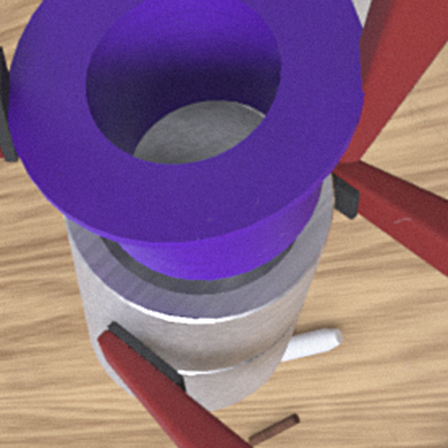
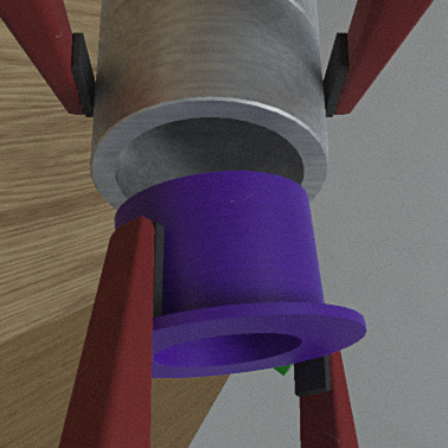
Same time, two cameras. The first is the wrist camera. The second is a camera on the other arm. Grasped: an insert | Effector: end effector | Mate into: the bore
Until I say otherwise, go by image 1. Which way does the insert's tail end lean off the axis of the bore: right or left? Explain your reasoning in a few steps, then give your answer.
Leading end at (209, 174)
20 mm back along its center line: (190, 105)
If it were straight, that would be at (215, 107)
The difference has a component of 25.1 px left
At about 6.8 px/mm, that's 25.1 / 6.8 = 3.7 mm
Its tail end leans asin(3.7 / 20) = 11° that way, so its leading end points right
So: Left

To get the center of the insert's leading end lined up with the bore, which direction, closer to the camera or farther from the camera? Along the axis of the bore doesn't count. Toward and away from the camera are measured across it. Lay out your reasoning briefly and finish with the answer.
Image 1: leading end at (209, 174), bore at (198, 193)
Image 2: leading end at (211, 214), bore at (209, 177)
Let g be the gap along the axis, d the offset away from image 1's camera, and s the offset to the right in image 1
s ≈ 1.5 mm
In image 1 it looks 3.1 mm out along the axis: 0.46 g + 0.89 d - 0.01 s = 3.1
In image 2 it looks 7.1 mm out along the axis: 0.83 g + 0.34 d - 0.44 s = 7.1
Solving: g = 10.0 mm, d = -1.7 mm
So: Farther

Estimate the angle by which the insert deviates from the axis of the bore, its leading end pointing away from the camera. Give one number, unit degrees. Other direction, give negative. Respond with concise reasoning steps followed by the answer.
Leading end at (209, 174)
20 mm back along its center line: (190, 105)
If it were straight, that would be at (215, 107)
The difference has a component of 1.2 px farther from the camera
At about 6.08 px/mm, that's 1.2 / 6.08 = 0.2 mm
Its tail end leans asin(0.2 / 20) = 1° that way, so its leading end points closer to the camera
So: -1

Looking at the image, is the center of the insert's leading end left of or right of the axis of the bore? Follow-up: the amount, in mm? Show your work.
Leading end at (209, 174), bore at (198, 193)
Gap along the axis ≈ 10.0 mm
Pushed straight in, it lands at (206, 202)
Its miss has a component of 8.7 px right
Scale that way ≈ 5.67 px/mm
Offset = 8.7 / 5.67 = 1.5 mm
So: Right, 1.5 mm

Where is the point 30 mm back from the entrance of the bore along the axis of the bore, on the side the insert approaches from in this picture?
(205, 96)

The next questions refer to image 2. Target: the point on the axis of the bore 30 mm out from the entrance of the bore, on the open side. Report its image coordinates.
(209, 313)

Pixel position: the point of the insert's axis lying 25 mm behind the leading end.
(226, 338)

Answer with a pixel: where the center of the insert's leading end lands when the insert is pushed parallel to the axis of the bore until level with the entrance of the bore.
(211, 171)

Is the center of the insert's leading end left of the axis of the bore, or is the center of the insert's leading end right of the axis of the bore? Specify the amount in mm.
Right, 0.4 mm

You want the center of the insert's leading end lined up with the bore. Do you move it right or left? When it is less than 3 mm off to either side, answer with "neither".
neither
